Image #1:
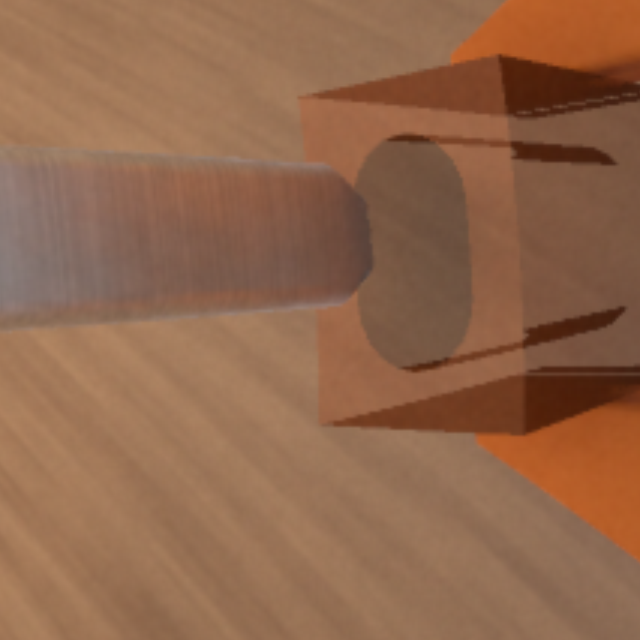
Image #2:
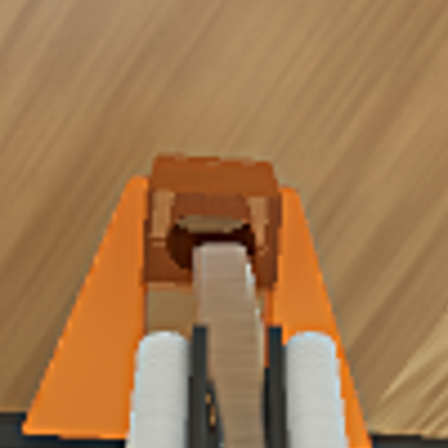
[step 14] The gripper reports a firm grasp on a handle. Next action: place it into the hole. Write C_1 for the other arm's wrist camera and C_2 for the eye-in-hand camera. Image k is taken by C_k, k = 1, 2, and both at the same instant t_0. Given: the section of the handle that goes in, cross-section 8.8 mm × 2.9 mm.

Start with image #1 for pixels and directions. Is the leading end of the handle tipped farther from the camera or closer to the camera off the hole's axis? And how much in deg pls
1.8° farther
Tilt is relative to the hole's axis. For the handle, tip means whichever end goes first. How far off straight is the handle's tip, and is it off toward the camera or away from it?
1.8°, away from the camera
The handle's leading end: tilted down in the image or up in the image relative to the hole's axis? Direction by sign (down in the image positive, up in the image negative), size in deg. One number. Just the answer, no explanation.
1.3
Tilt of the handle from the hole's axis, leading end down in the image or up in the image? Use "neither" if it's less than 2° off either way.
neither
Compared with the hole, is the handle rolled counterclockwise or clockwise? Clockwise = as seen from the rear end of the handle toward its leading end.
Counterclockwise
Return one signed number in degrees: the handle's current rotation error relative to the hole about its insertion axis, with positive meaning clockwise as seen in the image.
-4.3
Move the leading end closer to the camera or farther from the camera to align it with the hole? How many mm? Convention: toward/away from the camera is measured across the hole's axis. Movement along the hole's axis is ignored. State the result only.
0.8 mm closer
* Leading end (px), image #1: (360, 235)
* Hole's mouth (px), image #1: (411, 253)
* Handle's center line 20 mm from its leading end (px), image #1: (176, 236)
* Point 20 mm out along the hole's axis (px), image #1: (242, 265)
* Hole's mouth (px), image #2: (211, 244)
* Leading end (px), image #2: (220, 248)
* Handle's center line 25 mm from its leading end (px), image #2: (225, 290)
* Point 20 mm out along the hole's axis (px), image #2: (212, 272)
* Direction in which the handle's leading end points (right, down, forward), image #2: [-0.04, -0.32, 0.95]
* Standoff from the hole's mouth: 5.6 mm
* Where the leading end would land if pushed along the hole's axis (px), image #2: (219, 241)
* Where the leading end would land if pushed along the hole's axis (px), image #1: (401, 232)
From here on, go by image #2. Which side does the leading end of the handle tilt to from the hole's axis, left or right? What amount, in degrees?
1.1° left
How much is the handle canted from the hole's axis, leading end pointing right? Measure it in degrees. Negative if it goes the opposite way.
-1.1
